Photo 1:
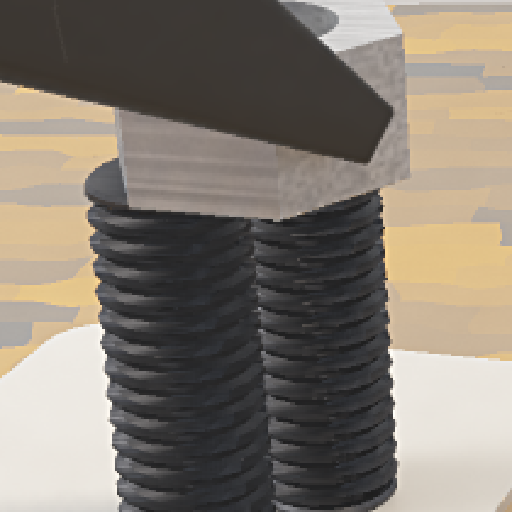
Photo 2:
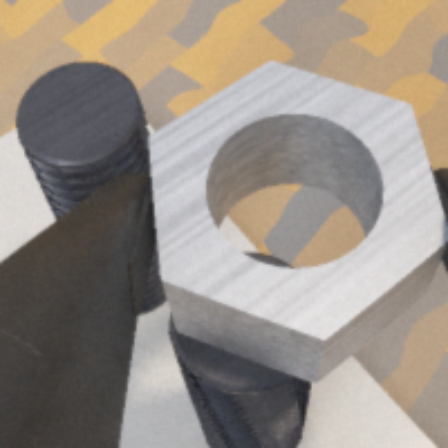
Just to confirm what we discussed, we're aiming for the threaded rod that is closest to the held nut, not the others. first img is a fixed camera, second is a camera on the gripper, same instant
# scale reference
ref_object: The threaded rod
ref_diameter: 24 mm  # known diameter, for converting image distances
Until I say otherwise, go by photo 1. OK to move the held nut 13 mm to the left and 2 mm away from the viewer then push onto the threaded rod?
Yes. It's already straight, so go ahead.
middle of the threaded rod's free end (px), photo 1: [166, 173]
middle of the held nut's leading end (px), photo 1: [261, 168]
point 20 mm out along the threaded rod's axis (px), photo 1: [153, 33]
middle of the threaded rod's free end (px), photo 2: [245, 317]
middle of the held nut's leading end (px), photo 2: [291, 250]
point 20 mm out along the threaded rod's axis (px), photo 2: [240, 264]
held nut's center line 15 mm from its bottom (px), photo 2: [293, 205]
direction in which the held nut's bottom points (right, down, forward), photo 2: [-0.03, 0.58, 0.81]
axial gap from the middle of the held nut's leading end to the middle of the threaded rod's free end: 0 mm
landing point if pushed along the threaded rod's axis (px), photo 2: [291, 251]
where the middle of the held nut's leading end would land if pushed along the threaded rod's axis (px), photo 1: [261, 169]
